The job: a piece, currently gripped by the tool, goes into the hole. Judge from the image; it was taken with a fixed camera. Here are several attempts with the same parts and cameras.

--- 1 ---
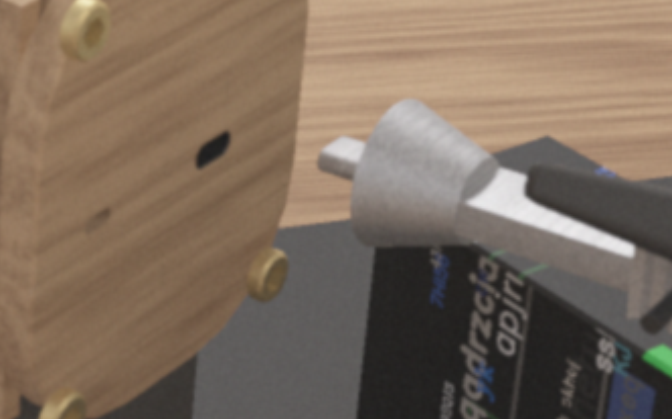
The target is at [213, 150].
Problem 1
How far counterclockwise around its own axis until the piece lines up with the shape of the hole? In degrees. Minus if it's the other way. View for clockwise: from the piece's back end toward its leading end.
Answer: 0

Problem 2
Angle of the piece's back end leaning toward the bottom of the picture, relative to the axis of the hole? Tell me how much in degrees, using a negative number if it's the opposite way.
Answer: -3

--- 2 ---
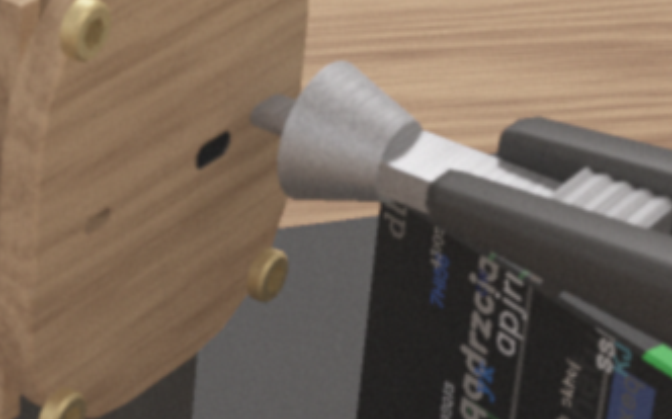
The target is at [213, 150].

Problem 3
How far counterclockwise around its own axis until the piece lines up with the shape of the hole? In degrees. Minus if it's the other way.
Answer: 0

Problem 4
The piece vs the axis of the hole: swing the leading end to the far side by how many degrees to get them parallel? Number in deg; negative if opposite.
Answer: 0

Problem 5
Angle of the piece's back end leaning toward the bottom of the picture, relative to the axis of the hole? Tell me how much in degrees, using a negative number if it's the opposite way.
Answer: 0
